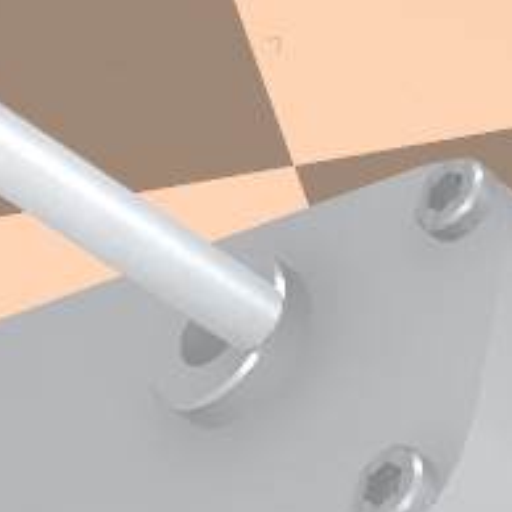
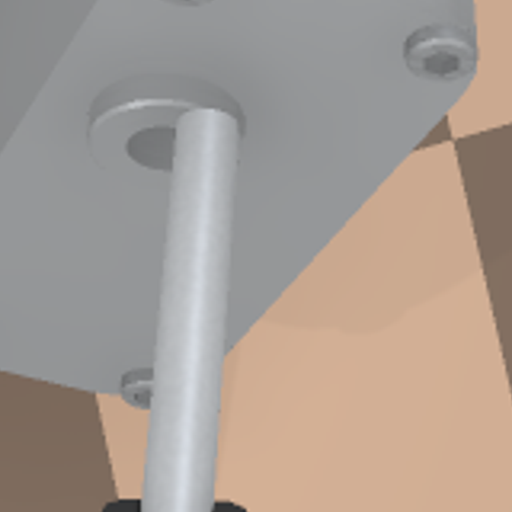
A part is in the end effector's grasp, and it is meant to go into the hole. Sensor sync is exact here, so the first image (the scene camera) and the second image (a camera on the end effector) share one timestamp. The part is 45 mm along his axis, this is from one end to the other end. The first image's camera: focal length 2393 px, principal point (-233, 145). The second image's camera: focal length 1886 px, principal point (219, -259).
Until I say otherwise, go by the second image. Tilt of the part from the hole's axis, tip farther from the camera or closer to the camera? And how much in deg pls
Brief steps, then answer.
If it were straight, the part would be seen about 56° from end-on
It's seen about 58° from end-on
Its rear end leans 58 - 56 = 2° farther from the camera, so its tip points closer to the camera
So: 2° closer
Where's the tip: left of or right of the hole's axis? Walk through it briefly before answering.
Tip at (207, 126), hole at (164, 148)
Gap along the axis ≈ 1.1 mm
Pushed straight in, it lands at (208, 116)
Its miss has a component of 41.5 px right
Scale that way ≈ 10.54 px/mm
Offset = 41.5 / 10.54 = 3.9 mm
So: right
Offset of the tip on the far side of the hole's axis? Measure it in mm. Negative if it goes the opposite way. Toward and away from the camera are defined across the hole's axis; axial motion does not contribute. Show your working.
The second image: tip at (207, 126), hole at (164, 148)
The first image: tip at (257, 318), hole at (212, 326)
Let g be the gap along the axis, d the offset away from the second image's camera, and s the offset to the right in the second image
s ≈ 3.9 mm
In the second image it looks -2.3 mm out along the axis: 0.83 g + 0.55 d - 0.01 s = -2.3
In the first image it looks -2.5 mm across the axis (down is positive): 0.82 d + 0.57 s = -2.5
Solving: g = 1.1 mm, d = -5.8 mm
So: -5.8
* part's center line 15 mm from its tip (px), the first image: (113, 223)
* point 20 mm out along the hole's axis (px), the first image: (30, 202)
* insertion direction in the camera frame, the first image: [0.78, 0.52, 0.35]
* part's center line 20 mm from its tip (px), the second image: (191, 326)
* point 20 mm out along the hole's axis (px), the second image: (151, 341)
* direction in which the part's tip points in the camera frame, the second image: [0.07, -0.72, 0.69]
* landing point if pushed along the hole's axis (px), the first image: (266, 325)
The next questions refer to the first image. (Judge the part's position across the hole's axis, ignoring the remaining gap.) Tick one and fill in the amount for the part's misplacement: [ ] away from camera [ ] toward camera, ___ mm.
Toward camera, 6.5 mm
